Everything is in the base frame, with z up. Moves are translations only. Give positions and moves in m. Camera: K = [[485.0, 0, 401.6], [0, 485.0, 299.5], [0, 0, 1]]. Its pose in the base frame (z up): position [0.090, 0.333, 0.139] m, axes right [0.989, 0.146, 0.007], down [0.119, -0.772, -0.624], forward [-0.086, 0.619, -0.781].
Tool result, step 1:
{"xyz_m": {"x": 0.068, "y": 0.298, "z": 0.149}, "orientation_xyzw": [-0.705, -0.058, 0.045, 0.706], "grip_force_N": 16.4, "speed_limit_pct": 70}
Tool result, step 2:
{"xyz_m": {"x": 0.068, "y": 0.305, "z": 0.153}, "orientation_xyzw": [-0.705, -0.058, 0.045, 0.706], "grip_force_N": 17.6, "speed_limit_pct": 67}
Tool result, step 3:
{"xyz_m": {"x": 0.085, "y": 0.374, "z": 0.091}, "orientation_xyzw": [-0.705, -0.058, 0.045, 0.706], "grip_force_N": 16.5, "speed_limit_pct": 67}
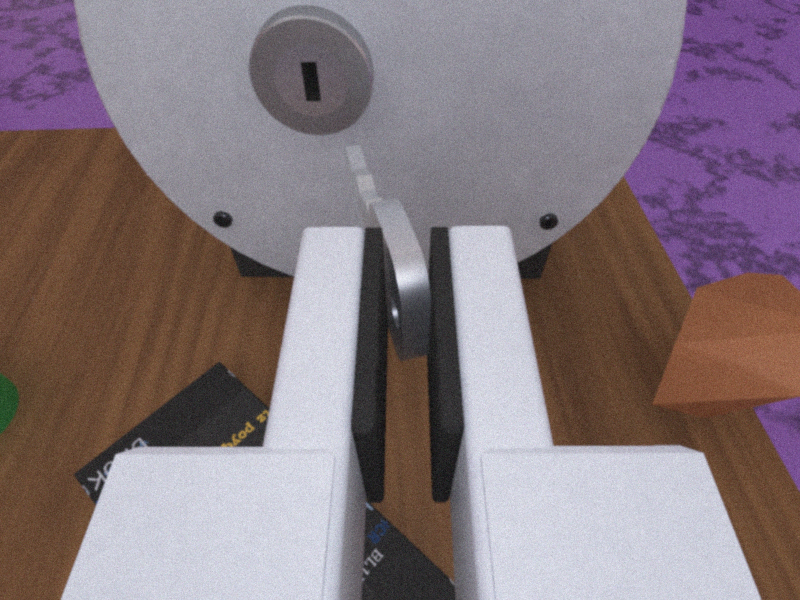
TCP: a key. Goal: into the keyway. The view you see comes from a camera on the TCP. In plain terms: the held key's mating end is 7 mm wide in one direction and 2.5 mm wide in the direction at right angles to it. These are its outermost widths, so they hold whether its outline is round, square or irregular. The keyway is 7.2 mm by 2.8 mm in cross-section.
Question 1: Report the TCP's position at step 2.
{"x": 0.068, "y": 0.305, "z": 0.153}
